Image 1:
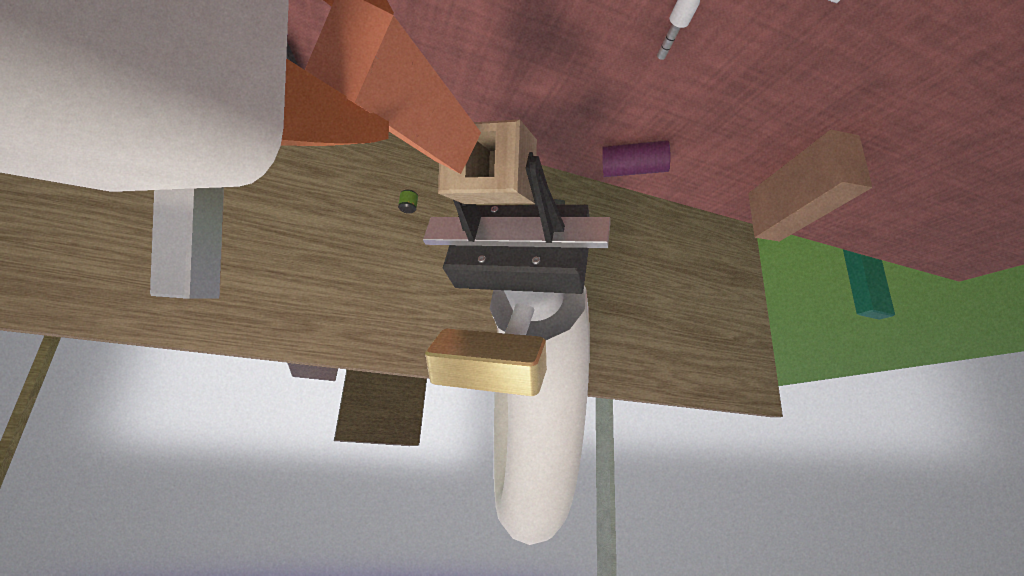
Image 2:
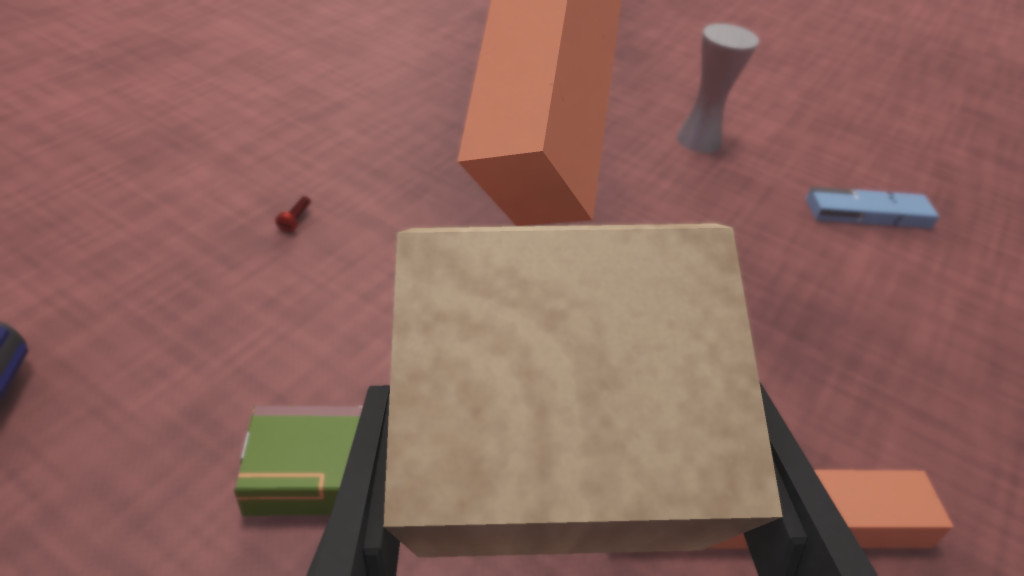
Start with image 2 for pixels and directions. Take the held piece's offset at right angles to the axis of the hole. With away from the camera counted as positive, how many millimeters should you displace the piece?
0.6 mm
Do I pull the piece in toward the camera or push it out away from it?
Push it out away from the camera, 0.6 mm.
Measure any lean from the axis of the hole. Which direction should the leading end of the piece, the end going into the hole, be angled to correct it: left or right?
right
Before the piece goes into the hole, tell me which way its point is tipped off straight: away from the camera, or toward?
Away
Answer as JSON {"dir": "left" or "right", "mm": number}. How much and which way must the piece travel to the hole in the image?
{"dir": "right", "mm": 5.1}
